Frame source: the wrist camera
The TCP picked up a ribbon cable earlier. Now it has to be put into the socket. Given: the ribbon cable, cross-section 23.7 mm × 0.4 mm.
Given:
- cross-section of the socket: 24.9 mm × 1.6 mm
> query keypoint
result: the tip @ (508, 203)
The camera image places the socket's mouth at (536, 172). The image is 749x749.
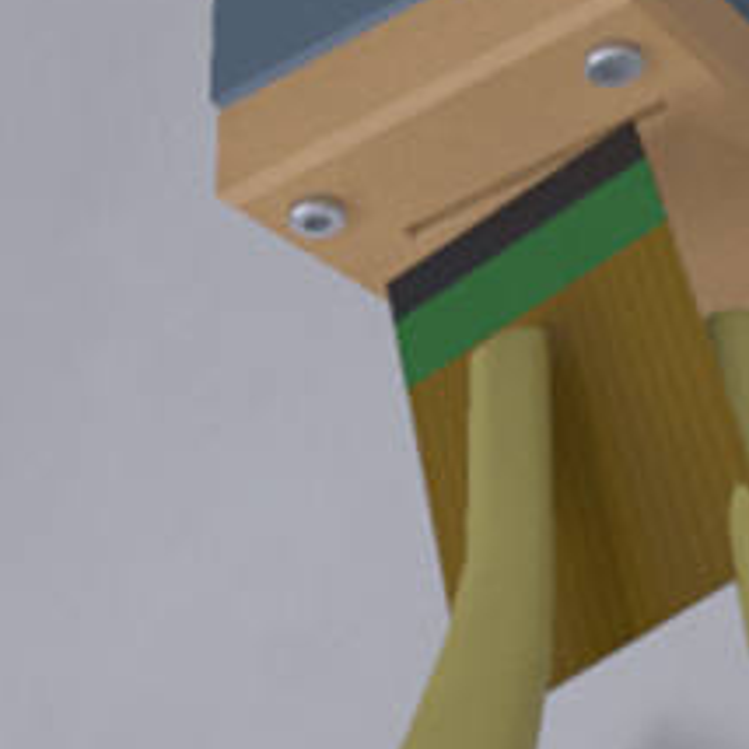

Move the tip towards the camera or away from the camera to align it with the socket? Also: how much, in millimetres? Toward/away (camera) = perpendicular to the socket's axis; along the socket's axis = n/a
3.4 mm away

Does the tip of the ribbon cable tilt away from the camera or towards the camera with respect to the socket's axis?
away

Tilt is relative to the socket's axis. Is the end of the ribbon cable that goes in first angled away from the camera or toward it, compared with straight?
away

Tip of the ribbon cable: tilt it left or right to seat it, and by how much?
Right by 7°

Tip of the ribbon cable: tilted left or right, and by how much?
Left by 7°

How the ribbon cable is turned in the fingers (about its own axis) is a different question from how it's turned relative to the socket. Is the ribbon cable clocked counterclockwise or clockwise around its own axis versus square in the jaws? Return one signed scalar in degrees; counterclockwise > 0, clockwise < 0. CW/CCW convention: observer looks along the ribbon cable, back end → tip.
32
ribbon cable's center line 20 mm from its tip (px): (565, 424)
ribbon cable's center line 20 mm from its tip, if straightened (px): (531, 444)
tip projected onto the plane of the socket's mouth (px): (502, 150)
